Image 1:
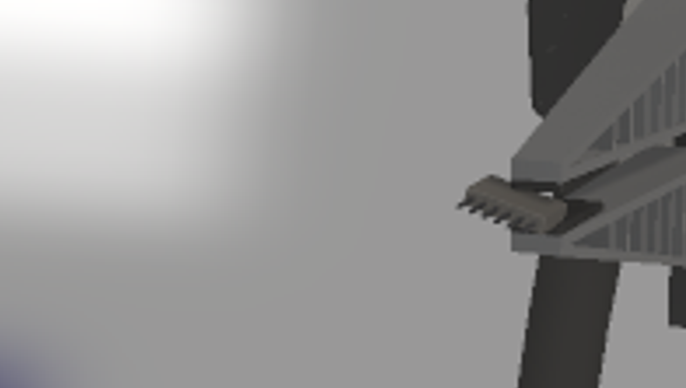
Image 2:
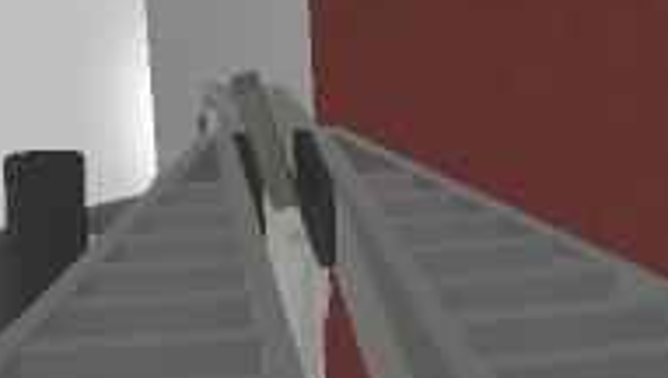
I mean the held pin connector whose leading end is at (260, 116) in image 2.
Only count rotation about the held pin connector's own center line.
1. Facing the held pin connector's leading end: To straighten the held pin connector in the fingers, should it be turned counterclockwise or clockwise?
counterclockwise
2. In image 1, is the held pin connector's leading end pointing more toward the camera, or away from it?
toward
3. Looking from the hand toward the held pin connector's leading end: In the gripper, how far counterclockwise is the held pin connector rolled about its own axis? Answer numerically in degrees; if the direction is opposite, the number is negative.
17
